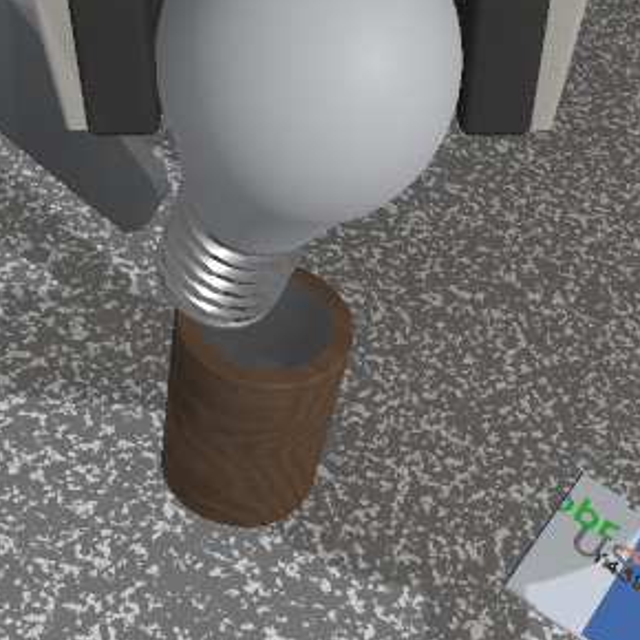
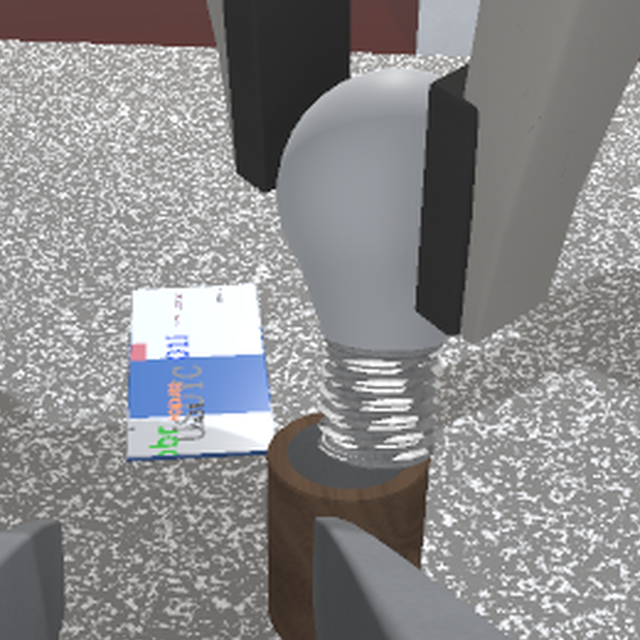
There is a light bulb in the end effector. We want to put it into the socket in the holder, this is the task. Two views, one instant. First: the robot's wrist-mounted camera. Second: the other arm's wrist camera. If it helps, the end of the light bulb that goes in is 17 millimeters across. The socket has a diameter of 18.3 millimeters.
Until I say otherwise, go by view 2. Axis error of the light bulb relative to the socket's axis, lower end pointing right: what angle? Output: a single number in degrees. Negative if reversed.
-1

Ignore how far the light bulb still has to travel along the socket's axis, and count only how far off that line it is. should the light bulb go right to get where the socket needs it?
no

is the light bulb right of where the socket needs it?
yes

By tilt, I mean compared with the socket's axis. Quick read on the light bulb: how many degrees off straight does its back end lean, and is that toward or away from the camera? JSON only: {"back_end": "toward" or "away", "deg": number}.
{"back_end": "away", "deg": 14}

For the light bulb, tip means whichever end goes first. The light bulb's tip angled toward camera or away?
toward

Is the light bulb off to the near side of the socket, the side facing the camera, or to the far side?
near

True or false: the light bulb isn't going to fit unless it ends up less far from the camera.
False

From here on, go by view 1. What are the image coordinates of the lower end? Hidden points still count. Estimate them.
(216, 276)

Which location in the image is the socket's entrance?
(265, 317)

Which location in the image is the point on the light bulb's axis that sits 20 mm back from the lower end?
(261, 174)

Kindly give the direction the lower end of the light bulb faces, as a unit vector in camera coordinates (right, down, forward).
[-0.33, 0.36, 0.87]

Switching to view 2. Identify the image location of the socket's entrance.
(347, 452)

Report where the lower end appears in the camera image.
(375, 449)

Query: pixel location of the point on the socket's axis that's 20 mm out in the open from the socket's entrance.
(352, 335)

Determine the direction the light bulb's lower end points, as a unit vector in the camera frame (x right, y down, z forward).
[-0.01, 0.91, 0.41]

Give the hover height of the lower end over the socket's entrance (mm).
5.0

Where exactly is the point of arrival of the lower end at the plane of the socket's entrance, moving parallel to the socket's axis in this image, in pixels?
(374, 477)

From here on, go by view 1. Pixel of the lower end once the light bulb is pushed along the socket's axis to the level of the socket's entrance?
(212, 304)

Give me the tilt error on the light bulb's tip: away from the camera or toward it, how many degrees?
Away from the camera, 10°

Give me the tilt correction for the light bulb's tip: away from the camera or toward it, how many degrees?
Toward the camera, 10°
